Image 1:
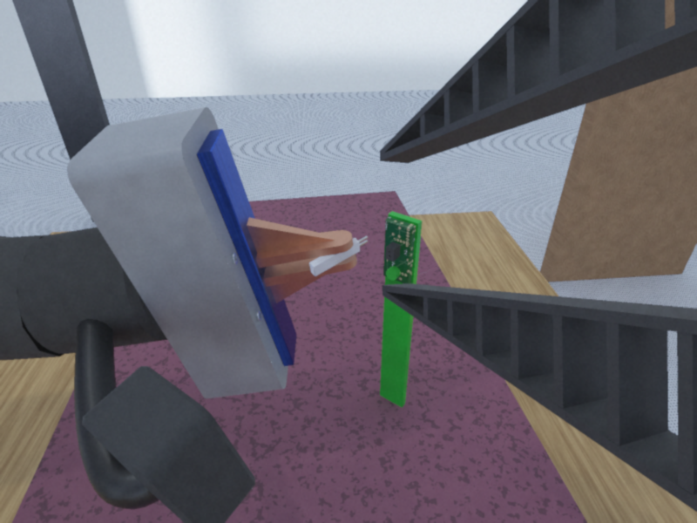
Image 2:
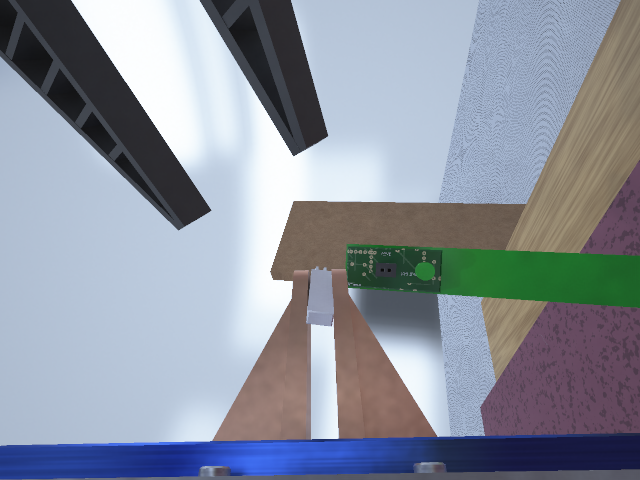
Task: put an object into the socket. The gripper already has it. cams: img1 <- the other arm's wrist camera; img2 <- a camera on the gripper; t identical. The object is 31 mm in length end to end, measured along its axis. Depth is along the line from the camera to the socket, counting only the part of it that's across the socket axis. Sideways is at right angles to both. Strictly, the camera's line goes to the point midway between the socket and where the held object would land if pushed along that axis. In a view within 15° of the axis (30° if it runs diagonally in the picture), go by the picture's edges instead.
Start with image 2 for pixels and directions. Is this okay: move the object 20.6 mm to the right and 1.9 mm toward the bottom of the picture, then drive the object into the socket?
Not yet. Swing the object's rear end 10° to the left and 19° toward the top of the picture, pivoting on its leading end. Turn it 7° anticlockwise, as seen from its rear end. Then make that move, and push it straight in.

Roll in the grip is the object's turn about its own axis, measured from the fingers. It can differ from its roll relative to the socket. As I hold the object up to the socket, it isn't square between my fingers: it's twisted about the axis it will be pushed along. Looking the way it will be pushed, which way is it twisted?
Clockwise

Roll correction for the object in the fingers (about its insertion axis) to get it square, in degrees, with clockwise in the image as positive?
-10°

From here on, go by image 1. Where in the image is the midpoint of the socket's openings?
[389, 254]

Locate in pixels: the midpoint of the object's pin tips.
[367, 238]

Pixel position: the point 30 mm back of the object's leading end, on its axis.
[313, 268]

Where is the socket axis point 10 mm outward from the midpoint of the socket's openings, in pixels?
[379, 262]

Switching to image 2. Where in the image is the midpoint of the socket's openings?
[385, 270]

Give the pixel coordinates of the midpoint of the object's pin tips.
[321, 267]

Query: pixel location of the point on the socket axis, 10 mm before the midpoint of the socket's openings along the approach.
[386, 272]

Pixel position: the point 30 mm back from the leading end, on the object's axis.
[320, 316]

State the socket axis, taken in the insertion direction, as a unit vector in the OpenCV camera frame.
[0.20, 0.01, 0.98]

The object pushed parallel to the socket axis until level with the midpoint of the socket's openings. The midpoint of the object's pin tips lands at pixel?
[331, 264]

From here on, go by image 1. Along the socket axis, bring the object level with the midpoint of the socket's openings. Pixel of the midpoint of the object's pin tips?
[392, 220]
